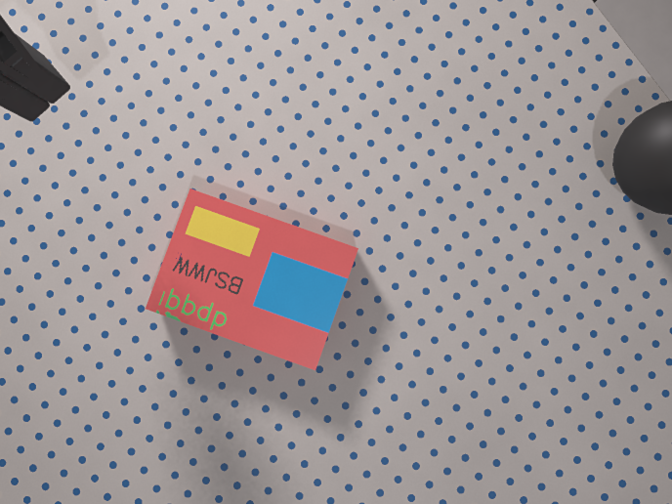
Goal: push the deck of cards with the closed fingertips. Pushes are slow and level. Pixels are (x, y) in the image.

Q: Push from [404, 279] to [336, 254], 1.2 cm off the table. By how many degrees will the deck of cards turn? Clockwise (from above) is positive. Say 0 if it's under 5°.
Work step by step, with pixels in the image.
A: In the image, it goes mostly left.
The center of mass is at [255, 277].
The push's line passes above the center of mass.
Pushing left, above the center of mass, turns it counterclockwise.
Answer: -11
